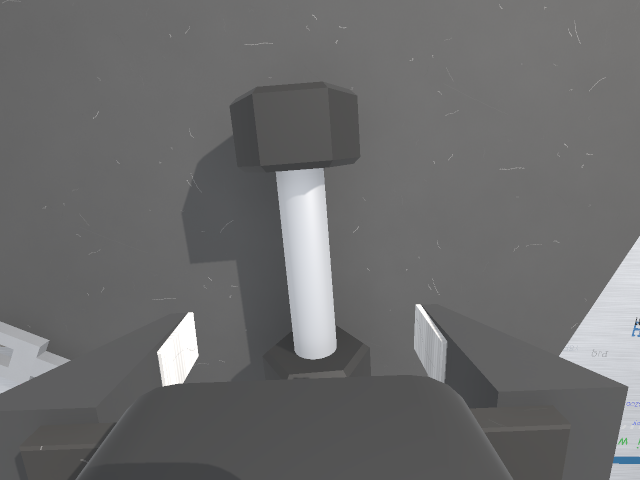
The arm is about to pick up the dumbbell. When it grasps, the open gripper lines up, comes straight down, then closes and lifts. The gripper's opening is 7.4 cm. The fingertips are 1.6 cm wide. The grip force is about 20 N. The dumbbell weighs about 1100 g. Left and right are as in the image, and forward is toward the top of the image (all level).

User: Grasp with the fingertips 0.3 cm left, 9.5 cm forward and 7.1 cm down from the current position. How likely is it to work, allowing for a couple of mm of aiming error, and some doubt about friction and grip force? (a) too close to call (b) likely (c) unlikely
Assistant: c
